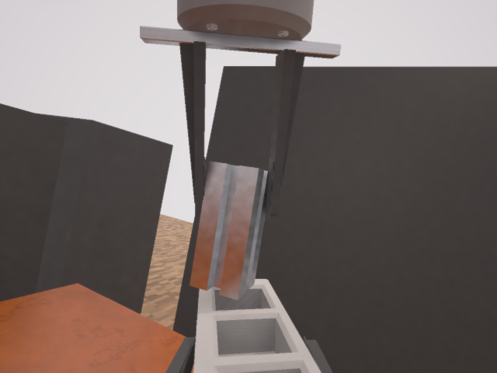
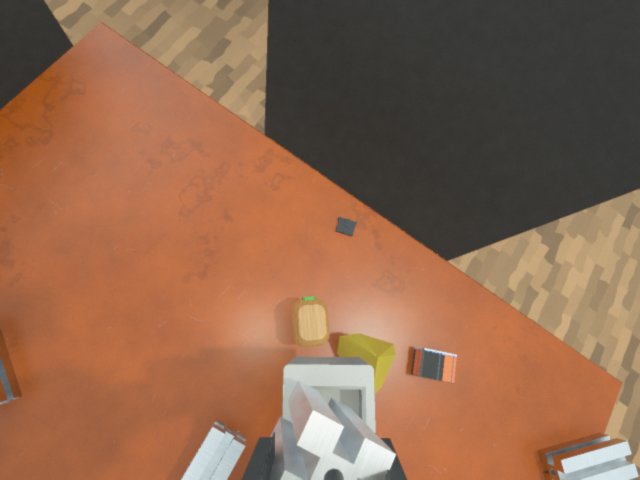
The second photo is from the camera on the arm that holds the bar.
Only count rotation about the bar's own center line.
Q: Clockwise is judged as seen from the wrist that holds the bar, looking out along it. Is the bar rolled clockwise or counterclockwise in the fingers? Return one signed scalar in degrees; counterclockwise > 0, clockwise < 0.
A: -27
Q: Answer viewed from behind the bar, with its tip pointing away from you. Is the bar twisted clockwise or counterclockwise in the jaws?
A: clockwise
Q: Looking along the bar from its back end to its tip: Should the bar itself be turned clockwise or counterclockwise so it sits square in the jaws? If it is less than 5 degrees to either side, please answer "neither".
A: counterclockwise
